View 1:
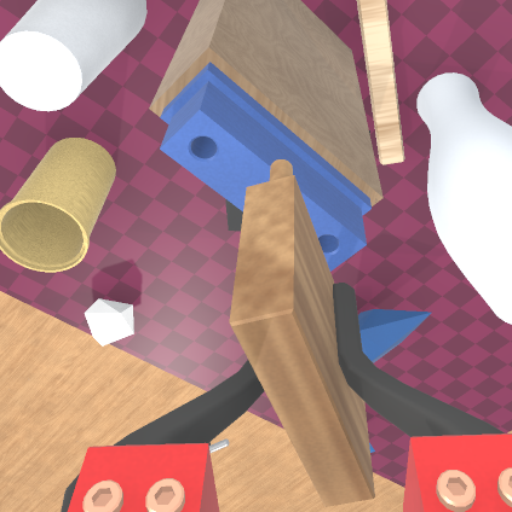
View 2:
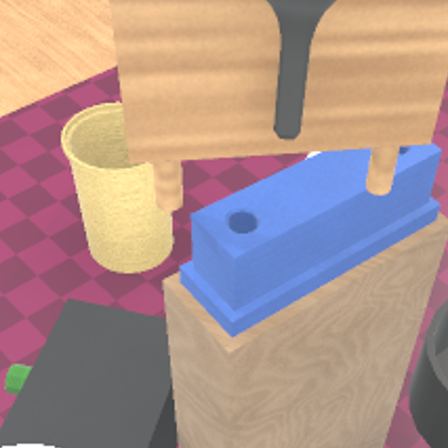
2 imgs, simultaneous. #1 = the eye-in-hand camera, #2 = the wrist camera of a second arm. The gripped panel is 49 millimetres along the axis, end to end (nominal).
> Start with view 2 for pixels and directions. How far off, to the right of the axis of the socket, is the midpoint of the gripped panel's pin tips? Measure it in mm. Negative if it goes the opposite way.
-8.7
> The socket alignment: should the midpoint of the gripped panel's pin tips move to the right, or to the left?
Right
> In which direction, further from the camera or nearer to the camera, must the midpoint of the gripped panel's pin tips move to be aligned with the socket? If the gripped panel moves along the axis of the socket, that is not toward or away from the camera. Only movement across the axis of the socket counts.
Further
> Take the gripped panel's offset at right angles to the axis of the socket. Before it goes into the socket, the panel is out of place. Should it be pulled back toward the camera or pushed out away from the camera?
Pushed out
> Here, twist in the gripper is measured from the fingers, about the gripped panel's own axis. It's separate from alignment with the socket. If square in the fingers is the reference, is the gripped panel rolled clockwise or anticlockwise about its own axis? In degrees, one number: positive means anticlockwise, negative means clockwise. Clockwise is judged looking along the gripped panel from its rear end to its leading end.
+15.5
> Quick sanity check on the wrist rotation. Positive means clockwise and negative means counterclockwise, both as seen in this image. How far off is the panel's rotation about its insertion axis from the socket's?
28.3°
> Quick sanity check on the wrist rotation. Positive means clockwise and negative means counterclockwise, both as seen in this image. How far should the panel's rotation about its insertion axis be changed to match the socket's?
-28.3°
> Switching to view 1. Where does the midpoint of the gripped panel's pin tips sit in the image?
[306, 233]
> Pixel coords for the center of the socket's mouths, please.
[268, 199]
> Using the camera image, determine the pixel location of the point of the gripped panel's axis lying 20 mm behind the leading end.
[308, 294]
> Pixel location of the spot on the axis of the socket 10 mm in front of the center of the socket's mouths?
[266, 226]
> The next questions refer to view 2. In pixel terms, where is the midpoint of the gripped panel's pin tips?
[276, 196]
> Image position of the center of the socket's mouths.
[323, 180]
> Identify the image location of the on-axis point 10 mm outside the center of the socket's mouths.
[328, 139]
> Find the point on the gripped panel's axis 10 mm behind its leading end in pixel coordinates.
[279, 154]
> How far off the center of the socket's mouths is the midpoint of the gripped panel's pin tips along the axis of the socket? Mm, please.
2.4 mm
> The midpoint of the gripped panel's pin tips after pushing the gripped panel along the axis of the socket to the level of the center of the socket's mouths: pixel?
[275, 205]
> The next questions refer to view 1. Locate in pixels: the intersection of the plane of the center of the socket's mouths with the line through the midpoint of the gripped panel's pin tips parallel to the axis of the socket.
[306, 227]
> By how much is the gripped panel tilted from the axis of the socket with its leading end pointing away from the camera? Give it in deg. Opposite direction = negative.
0.0
